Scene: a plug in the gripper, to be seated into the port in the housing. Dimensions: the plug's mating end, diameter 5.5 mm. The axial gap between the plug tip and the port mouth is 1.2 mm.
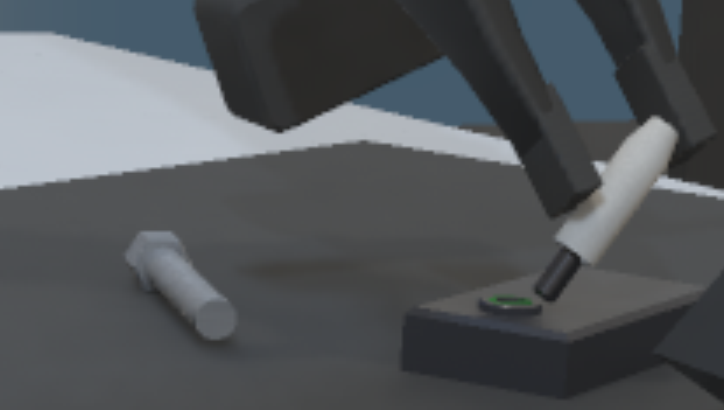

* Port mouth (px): [510, 300]
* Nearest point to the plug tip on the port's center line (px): [511, 294]

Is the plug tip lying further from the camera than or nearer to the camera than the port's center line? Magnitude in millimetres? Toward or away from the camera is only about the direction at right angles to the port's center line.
Can't tell exactly from this view: probably between 3.0 mm nearer and 14.0 mm further. A closer look or another angle would help.
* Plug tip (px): [541, 297]
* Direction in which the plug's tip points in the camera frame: [-0.58, 0.80, -0.16]

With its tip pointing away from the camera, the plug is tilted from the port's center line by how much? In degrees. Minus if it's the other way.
-15

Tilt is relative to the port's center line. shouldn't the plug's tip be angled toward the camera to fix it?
no
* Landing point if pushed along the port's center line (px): [541, 303]
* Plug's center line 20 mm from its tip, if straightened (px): [549, 199]
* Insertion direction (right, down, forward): [-0.09, 0.99, 0.12]

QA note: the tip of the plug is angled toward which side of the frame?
Left
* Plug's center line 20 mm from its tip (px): [599, 217]
